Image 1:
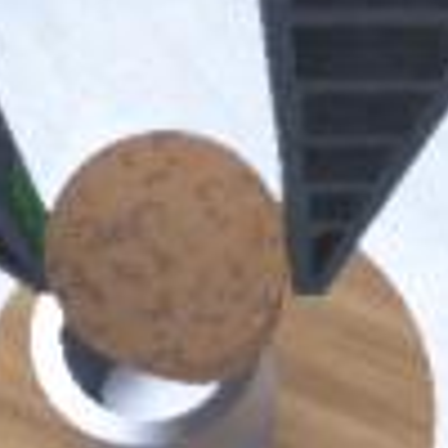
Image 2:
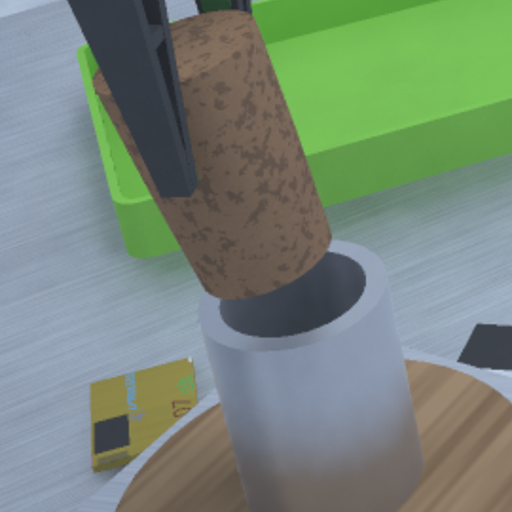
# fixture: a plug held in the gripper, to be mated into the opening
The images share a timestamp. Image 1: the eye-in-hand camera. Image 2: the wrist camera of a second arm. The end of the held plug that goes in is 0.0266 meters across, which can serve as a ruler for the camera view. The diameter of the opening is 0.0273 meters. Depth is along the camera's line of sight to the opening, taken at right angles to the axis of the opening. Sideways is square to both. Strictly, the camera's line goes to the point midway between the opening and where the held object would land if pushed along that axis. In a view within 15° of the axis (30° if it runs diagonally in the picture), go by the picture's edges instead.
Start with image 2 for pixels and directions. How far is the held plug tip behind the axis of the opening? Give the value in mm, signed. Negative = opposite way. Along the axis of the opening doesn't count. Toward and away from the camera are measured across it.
-8
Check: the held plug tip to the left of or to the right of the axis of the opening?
left
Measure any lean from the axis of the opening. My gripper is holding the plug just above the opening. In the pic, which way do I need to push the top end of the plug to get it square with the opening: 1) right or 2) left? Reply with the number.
1
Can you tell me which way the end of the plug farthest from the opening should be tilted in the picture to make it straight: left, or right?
Right
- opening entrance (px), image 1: (148, 332)
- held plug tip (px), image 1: (196, 302)
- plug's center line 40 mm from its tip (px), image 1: (167, 253)
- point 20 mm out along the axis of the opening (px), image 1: (130, 291)
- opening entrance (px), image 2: (293, 292)
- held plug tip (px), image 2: (267, 257)
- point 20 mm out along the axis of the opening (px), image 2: (272, 202)
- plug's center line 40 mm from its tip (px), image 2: (181, 65)
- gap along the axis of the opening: 14 mm
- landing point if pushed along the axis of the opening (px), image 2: (282, 320)
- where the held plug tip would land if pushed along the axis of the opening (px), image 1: (205, 330)
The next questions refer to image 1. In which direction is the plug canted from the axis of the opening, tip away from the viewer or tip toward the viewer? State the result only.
away
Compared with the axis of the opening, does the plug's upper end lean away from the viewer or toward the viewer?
toward
